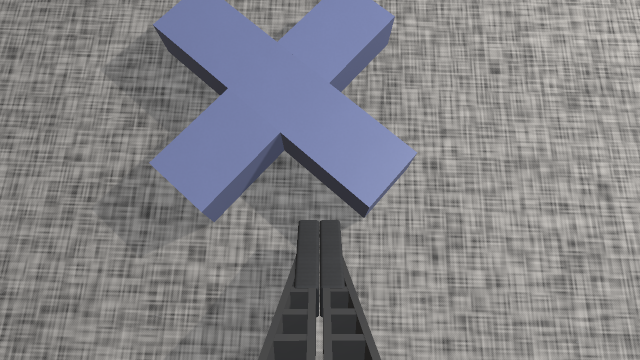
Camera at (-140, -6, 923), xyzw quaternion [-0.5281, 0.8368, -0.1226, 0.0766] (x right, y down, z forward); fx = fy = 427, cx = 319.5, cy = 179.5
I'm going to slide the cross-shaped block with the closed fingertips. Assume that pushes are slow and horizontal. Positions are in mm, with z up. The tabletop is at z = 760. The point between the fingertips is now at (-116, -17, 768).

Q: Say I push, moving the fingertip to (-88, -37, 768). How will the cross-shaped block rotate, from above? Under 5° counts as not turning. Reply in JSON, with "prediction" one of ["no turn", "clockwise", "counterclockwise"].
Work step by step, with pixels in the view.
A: The push goes from (319, 234) to (335, 146).
In the view, it goes mostly up.
The center of mass is at (280, 97).
The push's line passes right of the center of mass.
Pushing up, right of the center of mass, turns it counterclockwise.
Answer: {"prediction": "counterclockwise"}
